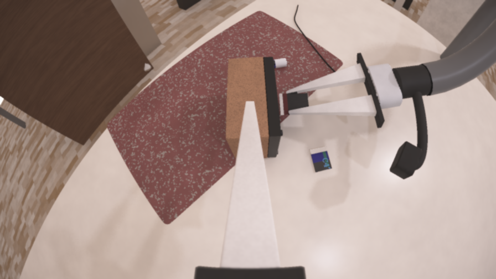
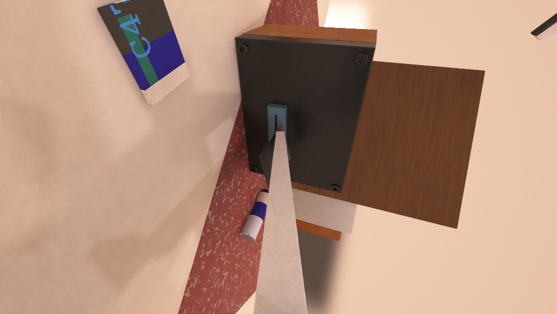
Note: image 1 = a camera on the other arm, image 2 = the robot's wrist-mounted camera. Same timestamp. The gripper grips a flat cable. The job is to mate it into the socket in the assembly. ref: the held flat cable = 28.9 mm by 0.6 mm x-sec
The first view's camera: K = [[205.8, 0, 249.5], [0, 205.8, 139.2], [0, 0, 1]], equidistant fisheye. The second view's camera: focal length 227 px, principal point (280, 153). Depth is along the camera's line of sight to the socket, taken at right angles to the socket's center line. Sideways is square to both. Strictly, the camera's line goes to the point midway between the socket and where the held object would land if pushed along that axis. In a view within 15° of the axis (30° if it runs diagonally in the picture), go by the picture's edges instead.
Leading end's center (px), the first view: (279, 104)
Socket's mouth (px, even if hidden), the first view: (278, 109)
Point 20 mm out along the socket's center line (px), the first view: (293, 108)
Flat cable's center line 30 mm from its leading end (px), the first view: (302, 103)
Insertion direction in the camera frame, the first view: [-1.00, 0.04, 0.05]
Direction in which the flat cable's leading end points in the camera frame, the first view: [-1.00, 0.04, 0.05]
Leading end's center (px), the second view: (286, 141)
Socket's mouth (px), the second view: (276, 134)
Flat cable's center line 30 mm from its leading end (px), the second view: (270, 168)
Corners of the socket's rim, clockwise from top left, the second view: (274, 114), (276, 115), (277, 152), (275, 151)
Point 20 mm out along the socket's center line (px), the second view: (265, 150)
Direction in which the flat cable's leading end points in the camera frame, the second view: [0.33, -0.57, 0.75]
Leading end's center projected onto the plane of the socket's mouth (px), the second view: (287, 140)
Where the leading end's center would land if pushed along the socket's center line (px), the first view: (278, 104)
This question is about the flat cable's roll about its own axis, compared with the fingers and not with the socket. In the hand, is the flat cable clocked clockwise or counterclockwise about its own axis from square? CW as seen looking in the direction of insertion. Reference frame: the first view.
Counterclockwise
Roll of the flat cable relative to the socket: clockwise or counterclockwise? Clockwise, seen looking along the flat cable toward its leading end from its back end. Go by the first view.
Counterclockwise
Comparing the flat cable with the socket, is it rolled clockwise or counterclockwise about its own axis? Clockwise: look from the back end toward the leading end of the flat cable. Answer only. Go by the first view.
Counterclockwise
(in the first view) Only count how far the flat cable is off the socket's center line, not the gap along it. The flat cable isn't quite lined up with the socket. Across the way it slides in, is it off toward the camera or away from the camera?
toward
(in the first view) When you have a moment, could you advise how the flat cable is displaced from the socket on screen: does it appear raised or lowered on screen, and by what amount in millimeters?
Raised, 6.4 mm
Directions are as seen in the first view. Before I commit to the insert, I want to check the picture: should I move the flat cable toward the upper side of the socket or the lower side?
Move it toward the lower side in the picture.
